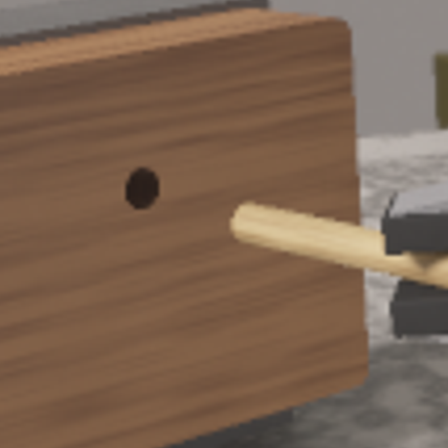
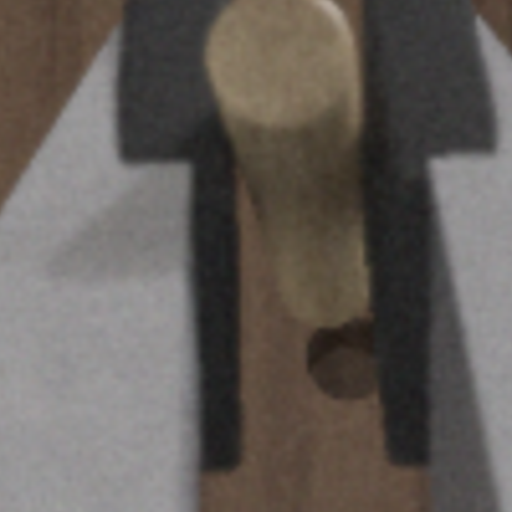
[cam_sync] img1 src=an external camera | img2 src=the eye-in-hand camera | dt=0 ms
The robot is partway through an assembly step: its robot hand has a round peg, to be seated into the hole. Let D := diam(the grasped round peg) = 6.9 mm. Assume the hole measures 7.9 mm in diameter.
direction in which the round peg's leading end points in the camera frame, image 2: [0.07, 0.20, 0.98]
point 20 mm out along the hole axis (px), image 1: [209, 202]
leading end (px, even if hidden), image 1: [245, 222]
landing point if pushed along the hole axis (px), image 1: [141, 200]
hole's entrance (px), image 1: [142, 188]
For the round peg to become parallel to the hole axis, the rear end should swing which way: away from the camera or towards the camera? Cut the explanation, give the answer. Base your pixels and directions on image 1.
towards
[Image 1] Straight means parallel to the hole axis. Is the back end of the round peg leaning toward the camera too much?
No
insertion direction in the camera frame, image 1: [-0.70, -0.09, 0.70]
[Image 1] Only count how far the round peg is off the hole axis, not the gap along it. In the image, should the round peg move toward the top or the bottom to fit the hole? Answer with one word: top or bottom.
top
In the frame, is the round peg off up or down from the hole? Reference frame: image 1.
down
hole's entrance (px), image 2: [349, 357]
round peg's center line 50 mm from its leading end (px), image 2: [298, 145]
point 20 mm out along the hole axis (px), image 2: [351, 315]
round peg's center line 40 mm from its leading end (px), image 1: [407, 257]
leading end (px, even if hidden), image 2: [324, 284]
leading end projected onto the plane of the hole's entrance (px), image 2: [325, 353]
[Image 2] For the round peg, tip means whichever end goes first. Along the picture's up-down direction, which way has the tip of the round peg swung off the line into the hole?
Upward
